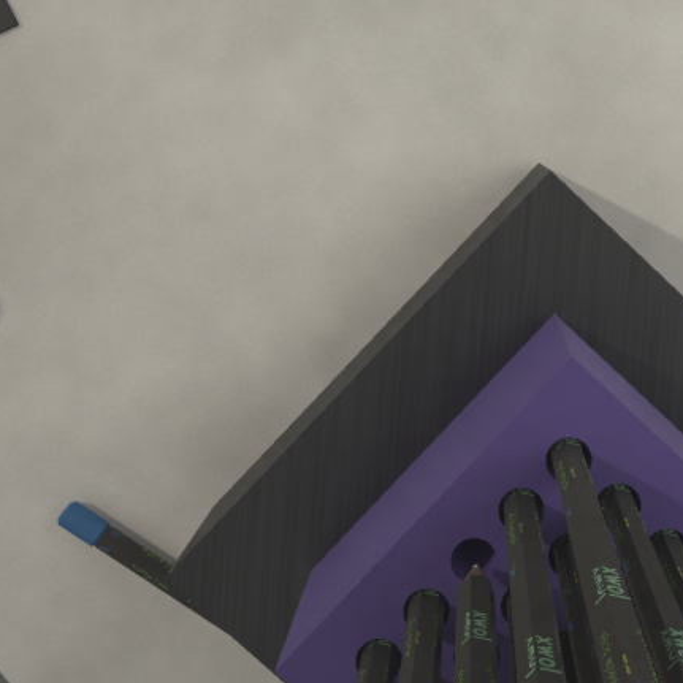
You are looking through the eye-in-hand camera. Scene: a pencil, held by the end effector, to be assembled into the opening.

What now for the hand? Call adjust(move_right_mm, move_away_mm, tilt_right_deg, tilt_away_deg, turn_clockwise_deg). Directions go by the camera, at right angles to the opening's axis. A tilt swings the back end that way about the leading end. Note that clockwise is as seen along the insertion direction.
adjust(-0.4, -0.2, 0, 0, 0)
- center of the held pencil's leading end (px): (475,566)
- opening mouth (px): (473,560)
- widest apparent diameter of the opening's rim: 47 px
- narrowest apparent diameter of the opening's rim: 45 px
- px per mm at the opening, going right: 4.7
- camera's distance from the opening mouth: 20.8 cm
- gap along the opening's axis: 1.9 mm
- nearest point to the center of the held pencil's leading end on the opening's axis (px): (473,565)
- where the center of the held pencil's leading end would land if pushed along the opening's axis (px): (475,561)
